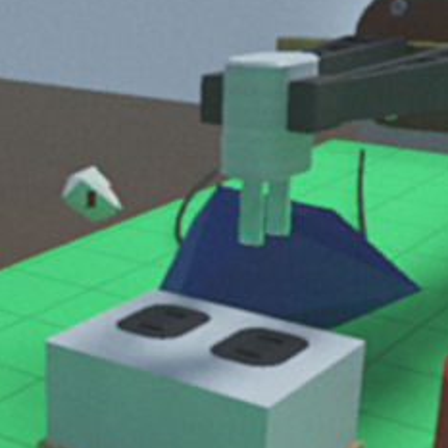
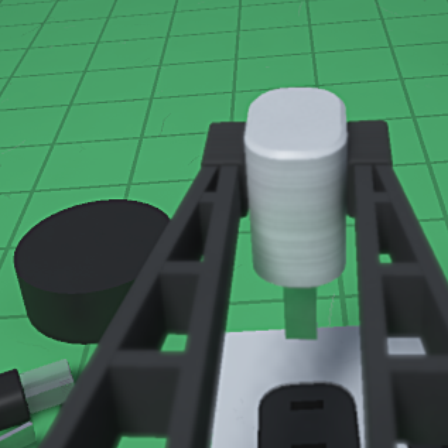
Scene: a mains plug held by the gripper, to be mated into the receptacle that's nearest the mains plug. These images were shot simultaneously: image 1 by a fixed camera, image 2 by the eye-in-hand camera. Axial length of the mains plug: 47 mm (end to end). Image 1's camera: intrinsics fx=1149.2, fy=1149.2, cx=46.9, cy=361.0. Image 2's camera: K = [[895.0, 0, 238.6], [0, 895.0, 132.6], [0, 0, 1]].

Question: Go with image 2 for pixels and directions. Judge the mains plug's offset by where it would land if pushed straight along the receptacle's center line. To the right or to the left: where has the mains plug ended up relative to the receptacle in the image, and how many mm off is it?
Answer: To the right, 1 mm
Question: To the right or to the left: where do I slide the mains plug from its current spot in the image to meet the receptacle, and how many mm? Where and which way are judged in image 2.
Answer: To the left, 1 mm
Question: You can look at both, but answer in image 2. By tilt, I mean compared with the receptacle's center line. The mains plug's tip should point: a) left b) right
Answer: b
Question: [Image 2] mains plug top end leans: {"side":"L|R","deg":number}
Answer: {"side":"R","deg":2}
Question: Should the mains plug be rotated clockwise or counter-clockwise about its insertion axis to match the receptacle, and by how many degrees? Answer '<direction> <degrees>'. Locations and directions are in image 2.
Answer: counter-clockwise 3
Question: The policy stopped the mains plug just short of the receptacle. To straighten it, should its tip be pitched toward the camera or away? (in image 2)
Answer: Its tip should be pitched toward the camera.
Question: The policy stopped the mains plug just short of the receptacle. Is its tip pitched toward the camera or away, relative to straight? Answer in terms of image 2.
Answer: Its tip is pitched away from the camera.
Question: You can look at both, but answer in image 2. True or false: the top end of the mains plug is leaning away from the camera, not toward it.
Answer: False
